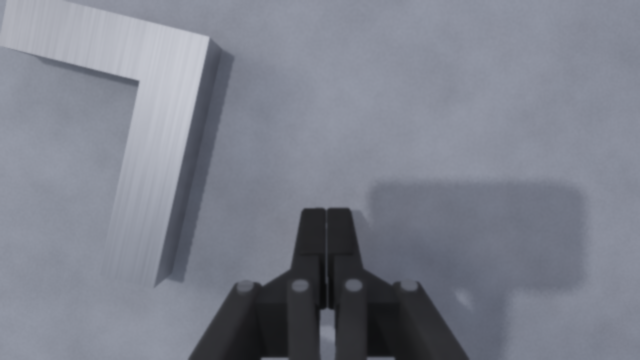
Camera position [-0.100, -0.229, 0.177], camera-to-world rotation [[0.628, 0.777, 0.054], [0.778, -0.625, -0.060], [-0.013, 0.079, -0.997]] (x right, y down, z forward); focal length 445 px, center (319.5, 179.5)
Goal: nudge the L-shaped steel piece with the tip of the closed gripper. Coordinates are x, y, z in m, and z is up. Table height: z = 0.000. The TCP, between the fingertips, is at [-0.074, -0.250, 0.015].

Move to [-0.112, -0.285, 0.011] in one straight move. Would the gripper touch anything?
Yes.

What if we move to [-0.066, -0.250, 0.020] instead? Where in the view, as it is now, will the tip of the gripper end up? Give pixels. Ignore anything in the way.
[339, 254]

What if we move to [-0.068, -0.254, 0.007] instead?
[327, 248]
